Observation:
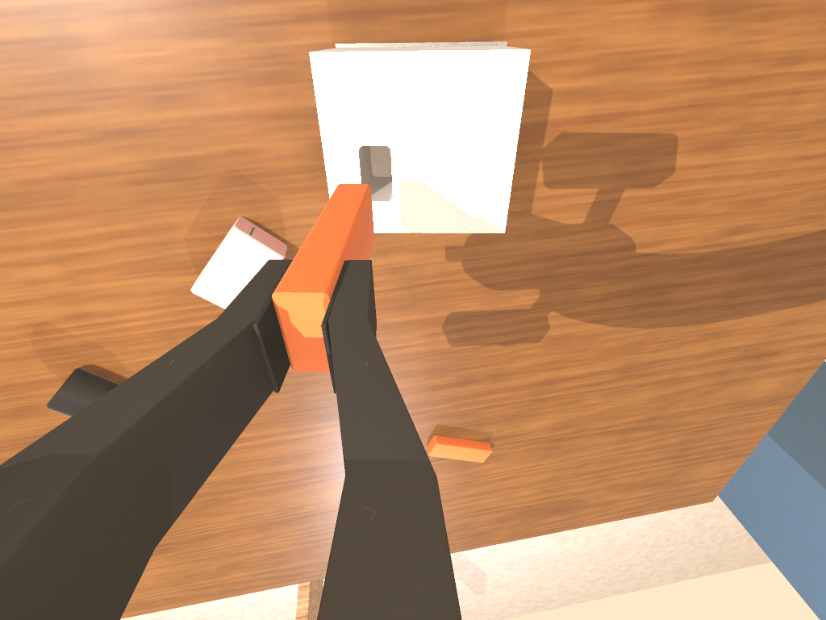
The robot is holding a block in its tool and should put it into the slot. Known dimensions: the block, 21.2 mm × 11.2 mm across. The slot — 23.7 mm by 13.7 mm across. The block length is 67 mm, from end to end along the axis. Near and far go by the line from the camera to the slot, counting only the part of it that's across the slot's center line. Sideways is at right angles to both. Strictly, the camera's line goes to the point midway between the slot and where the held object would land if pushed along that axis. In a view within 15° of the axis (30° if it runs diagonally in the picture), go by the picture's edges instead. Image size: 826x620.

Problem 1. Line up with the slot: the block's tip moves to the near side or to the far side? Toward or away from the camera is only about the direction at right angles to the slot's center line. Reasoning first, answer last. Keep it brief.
Leading end at x=357, y=213, slot at x=376, y=174
Gap along the axis ≈ 43.0 mm
Pushed straight in, it lands at x=371, y=176
Its miss has a component of 3.7 px to the far side
Scale that way ≈ 2.26 px/mm
Offset = 3.7 / 2.26 = 1.6 mm
Answer: Near side
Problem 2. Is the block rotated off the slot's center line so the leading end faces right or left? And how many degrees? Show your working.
Leading end at x=357, y=213
50 mm back along its center line: x=325, y=293
If it were straight, that would be at x=326, y=292
The difference has a component of 0.9 px left
At about 4.26 px/mm, that's 0.9 / 4.26 = 0.2 mm
Its rear end leans asin(0.2 / 50) = 0° that way
Answer: 0°
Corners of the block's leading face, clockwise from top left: x=340, y=186, x=368, y=186, x=372, y=239, x=347, y=239
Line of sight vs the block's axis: 24°
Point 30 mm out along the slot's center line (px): x=367, y=198
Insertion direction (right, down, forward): [0.03, -0.58, 0.81]
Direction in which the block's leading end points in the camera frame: [0.03, -0.59, 0.81]
